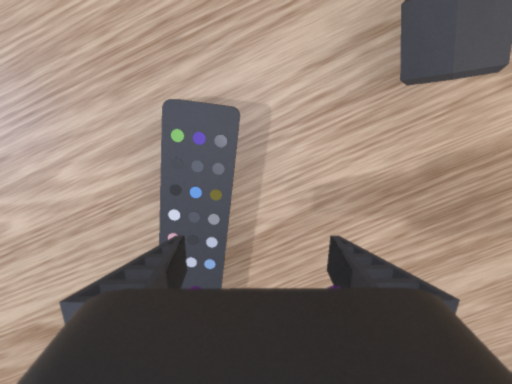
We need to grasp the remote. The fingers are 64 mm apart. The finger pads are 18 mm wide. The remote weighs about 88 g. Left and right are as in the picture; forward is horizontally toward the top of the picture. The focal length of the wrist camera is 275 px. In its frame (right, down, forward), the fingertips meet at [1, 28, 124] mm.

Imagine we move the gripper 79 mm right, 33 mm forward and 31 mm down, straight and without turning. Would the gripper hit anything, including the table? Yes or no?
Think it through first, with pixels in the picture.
Path of the gripper's tip: [257, 253] to [407, 165]
Height above the table: 64 mm to 33 mm
Nothing is in the way.
Answer: No

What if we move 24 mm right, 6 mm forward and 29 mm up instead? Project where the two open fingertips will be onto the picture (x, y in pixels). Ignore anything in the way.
[236, 282] and [420, 281]

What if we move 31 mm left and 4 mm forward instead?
[114, 245] and [260, 245]
